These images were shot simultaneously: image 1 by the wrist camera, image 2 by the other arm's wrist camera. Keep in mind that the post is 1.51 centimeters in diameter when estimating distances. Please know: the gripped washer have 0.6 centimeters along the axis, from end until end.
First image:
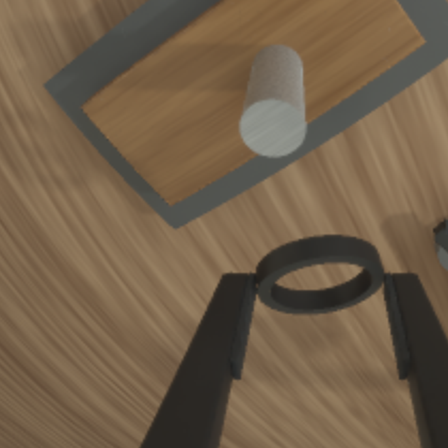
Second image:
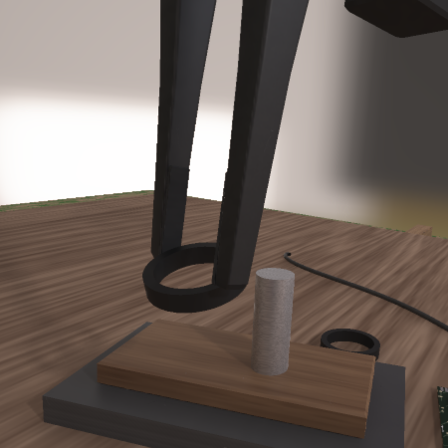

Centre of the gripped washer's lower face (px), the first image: [318, 267]
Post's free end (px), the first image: [272, 129]
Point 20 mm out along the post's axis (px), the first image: [269, 177]
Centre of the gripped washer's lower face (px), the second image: [198, 283]
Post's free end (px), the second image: [275, 273]
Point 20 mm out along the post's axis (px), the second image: [278, 223]
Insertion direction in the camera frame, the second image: [-0.07, 0.97, 0.22]
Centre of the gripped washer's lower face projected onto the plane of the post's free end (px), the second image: [197, 300]
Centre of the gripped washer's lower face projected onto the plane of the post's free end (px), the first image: [317, 254]

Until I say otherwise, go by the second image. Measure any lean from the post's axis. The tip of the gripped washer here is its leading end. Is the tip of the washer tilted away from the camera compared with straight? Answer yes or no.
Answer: yes

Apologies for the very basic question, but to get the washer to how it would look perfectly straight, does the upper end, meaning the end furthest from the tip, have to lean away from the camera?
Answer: Yes

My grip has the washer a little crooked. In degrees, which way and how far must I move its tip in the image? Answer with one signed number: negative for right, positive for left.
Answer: 8°

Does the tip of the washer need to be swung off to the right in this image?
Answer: No.

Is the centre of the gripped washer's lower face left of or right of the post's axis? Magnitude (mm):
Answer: Left, 26.5 mm

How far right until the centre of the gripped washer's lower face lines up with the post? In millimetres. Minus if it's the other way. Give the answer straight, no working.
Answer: 26.5

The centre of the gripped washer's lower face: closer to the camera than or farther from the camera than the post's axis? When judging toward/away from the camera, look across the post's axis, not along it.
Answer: Closer

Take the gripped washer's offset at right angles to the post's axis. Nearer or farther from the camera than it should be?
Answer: nearer

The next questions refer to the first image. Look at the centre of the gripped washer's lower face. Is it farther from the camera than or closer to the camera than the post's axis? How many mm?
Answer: Farther, 39.6 mm
